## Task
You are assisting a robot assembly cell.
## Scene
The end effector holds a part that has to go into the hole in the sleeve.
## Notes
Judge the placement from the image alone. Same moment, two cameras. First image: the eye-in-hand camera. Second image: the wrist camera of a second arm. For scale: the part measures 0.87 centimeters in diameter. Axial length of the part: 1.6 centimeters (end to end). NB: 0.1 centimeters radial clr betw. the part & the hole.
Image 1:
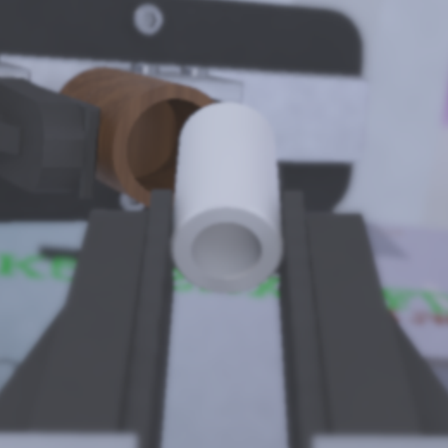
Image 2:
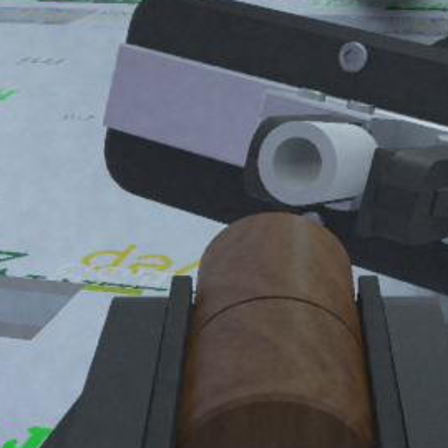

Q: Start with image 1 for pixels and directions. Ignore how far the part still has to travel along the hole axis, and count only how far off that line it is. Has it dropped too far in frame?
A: No
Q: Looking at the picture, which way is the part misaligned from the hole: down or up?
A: Up
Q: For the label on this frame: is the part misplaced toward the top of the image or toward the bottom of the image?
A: Top
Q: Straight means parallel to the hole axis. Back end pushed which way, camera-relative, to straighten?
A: Away from the camera.
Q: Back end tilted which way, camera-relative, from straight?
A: Toward the camera.
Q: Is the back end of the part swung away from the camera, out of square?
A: No
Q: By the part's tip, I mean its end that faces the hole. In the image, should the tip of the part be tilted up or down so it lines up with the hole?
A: down
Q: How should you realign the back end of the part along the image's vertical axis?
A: Tilt it up
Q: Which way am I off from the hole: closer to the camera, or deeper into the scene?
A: Closer to the camera.
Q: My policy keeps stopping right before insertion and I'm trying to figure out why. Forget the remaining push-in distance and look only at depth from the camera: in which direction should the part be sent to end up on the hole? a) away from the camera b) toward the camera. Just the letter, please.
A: a
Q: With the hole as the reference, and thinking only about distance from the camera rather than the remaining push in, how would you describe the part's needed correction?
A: Further from the camera
